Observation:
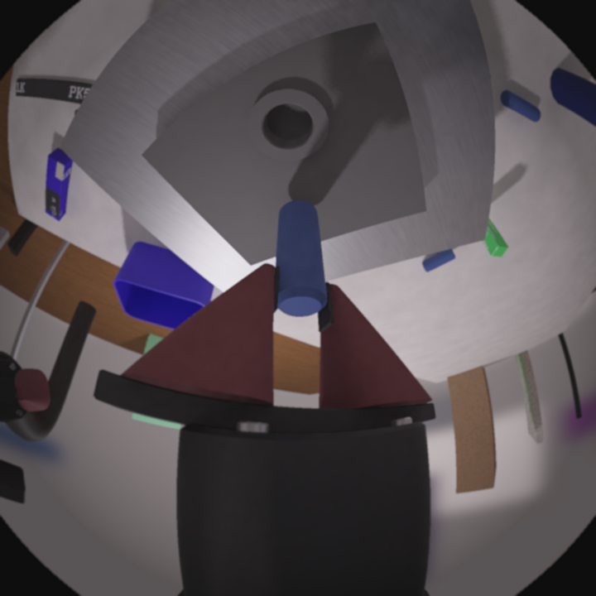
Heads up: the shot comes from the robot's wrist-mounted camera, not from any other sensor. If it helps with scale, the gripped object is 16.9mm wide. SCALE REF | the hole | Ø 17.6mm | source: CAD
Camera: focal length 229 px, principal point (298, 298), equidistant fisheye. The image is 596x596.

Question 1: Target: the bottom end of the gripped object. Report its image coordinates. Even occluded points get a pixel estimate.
(298, 213)
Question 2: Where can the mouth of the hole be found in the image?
(288, 126)
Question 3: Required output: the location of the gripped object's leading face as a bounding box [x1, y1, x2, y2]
[283, 201, 312, 224]
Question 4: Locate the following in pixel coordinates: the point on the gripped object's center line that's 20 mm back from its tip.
(298, 244)
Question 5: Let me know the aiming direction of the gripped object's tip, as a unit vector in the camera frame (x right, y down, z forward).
[-0.01, -0.85, 0.53]
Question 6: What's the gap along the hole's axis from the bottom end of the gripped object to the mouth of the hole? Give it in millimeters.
Hard to tell when looking along the axis: probably 0 to 4 mm. A side view would help.
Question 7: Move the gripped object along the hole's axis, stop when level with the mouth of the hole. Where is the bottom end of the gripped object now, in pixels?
(298, 211)
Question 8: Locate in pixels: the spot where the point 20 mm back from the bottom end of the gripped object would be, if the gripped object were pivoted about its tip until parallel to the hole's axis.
(297, 244)
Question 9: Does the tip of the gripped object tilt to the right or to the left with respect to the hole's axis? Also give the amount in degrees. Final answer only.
2 degrees left
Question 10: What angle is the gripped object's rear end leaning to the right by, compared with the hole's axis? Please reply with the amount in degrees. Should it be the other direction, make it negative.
2
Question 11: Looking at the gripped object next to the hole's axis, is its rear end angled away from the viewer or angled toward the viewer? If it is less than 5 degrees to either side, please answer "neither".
neither
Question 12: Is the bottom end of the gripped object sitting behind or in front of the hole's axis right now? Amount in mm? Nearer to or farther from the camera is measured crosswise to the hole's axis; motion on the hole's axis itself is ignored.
38.5 mm behind
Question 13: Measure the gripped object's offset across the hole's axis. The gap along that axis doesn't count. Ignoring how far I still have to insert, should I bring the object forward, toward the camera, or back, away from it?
I should bring it forward.
